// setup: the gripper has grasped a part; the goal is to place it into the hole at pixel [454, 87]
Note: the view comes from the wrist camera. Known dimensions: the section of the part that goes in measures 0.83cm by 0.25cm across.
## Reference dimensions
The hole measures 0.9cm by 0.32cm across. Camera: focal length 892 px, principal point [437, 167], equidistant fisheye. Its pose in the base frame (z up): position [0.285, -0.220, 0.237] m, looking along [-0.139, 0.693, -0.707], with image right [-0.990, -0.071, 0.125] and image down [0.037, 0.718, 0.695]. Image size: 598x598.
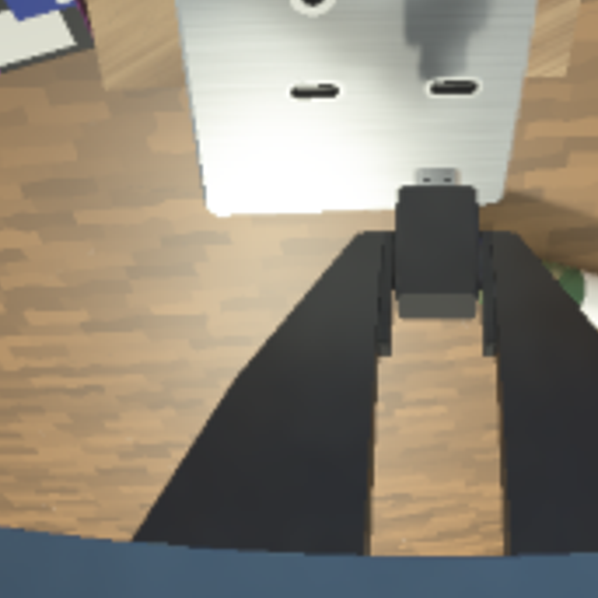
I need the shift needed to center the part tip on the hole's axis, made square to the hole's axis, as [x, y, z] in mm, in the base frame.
[-3.6, -11.5, 0.0]
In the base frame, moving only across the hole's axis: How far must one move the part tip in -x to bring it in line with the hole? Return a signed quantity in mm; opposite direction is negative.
4
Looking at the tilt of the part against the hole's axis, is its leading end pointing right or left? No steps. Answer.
right
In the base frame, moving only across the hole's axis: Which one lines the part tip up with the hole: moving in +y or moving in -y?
-y
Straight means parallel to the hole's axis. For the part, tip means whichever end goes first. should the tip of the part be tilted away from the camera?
no
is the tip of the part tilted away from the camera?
yes
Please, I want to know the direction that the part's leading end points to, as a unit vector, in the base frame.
[-0.13, 0.03, -0.99]
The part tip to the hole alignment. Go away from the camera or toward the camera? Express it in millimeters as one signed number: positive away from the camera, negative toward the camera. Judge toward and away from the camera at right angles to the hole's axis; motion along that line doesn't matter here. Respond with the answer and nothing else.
-10
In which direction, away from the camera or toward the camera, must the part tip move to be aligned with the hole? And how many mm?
10 mm toward
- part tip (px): [437, 172]
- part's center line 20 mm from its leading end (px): [437, 253]
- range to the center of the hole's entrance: 16.2 cm
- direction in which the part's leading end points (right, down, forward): [0.00, -0.67, 0.74]
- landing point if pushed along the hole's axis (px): [430, 135]
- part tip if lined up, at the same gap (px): [462, 123]
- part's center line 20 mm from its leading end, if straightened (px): [452, 256]
